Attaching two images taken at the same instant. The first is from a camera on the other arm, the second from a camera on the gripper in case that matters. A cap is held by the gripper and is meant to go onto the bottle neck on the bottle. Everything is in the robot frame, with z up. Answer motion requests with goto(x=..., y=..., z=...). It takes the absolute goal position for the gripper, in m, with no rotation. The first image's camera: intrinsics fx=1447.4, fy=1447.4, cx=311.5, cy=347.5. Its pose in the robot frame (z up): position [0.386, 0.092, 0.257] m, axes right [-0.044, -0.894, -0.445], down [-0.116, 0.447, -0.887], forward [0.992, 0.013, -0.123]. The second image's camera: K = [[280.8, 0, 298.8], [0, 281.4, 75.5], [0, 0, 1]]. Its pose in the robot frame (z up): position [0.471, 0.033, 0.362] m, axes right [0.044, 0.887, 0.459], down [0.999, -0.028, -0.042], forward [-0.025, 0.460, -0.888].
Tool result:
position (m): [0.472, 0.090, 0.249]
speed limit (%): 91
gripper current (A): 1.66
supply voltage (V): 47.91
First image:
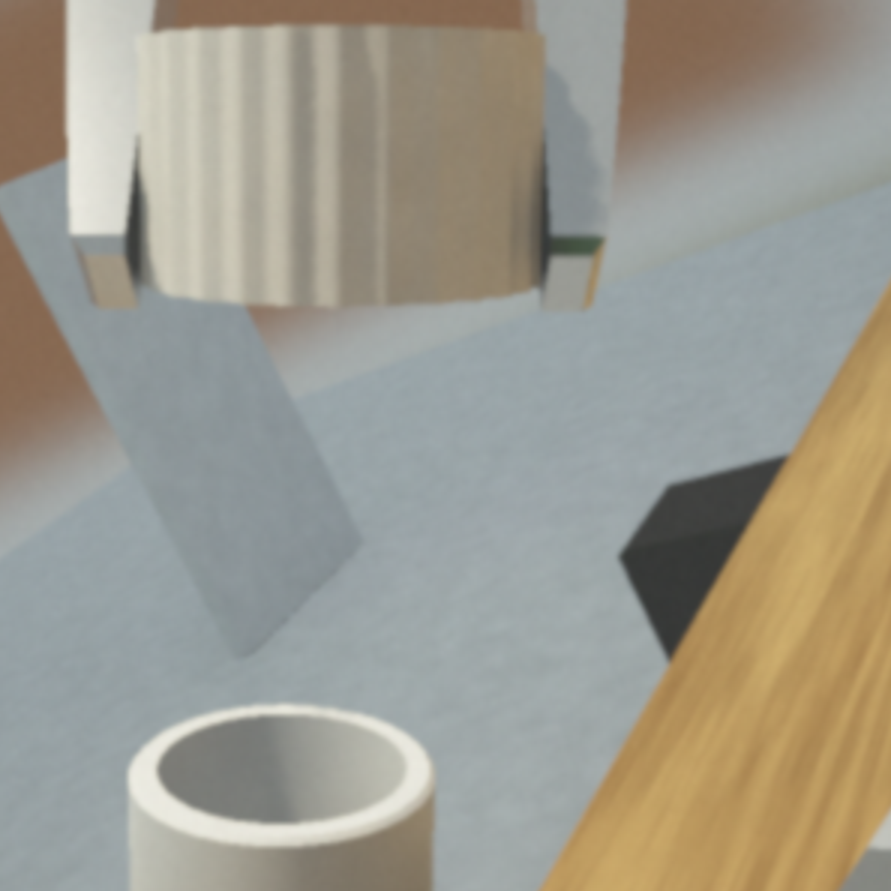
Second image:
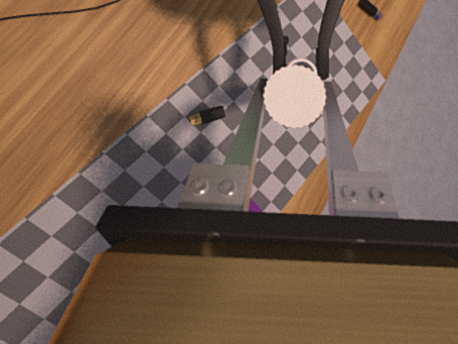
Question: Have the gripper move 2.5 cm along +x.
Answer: goto(x=0.497, y=0.090, z=0.249)
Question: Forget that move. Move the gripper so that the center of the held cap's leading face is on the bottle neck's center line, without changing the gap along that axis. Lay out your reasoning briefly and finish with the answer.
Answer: Now at [0.472, 0.090, 0.249]
Move by [-0.012, 0.004, 0.001]
x: 0.472 - 0.012 = 0.460
y: 0.090 + 0.004 = 0.094
z: 0.249 + 0.001 = 0.250
Answer: goto(x=0.460, y=0.094, z=0.250)
